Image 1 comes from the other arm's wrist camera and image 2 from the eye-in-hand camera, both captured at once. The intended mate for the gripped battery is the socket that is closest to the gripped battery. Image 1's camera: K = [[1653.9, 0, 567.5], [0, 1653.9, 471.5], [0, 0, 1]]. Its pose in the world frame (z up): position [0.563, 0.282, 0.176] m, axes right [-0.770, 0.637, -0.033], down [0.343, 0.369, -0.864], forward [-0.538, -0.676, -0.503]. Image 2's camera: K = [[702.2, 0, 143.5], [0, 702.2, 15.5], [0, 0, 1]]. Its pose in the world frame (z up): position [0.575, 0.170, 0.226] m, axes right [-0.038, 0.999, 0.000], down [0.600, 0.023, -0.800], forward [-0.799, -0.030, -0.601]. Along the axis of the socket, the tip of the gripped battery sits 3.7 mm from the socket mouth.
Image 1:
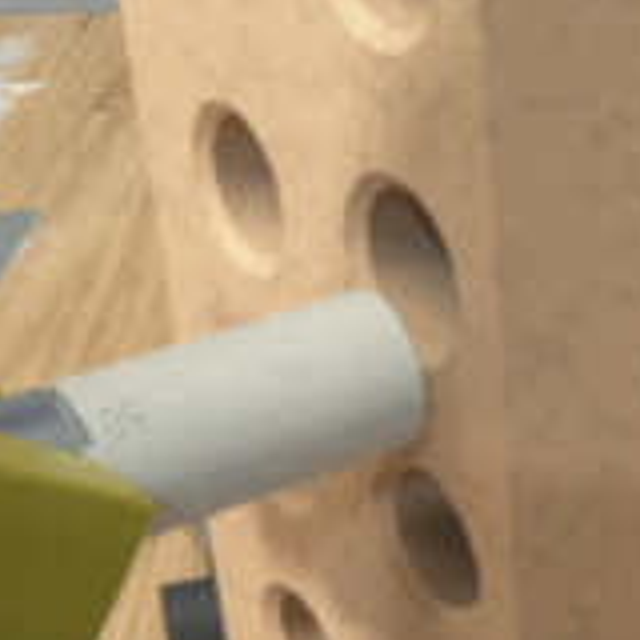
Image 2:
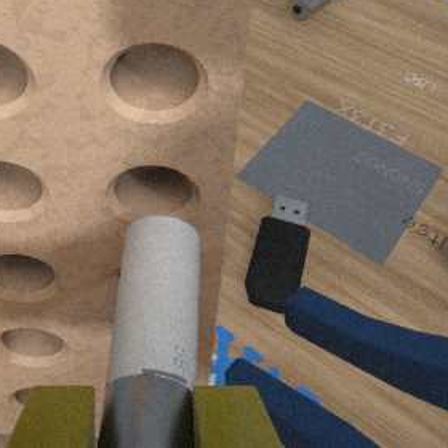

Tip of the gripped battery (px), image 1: (384, 366)
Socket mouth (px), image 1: (399, 272)
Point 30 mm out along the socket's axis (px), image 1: (82, 379)
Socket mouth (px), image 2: (152, 197)
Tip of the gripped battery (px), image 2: (162, 237)
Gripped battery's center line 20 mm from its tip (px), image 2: (154, 339)
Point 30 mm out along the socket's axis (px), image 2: (147, 354)
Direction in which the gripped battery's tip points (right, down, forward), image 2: [0.09, -0.60, 0.80]
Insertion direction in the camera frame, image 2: [0.04, -0.60, 0.80]
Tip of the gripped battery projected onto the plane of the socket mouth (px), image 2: (162, 221)
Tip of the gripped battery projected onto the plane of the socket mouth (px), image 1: (418, 353)
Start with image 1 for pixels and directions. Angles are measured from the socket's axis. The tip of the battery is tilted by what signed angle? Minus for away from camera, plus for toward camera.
+2°
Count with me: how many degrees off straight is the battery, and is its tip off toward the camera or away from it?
2 degrees, toward the camera.
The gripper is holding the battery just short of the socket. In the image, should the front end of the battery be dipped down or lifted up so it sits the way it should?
up
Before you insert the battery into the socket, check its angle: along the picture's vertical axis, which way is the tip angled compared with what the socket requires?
Down
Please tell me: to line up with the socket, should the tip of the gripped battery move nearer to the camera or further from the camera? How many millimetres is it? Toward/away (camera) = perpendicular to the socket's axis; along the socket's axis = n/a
2 mm nearer
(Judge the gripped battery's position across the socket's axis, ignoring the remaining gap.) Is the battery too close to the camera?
No.
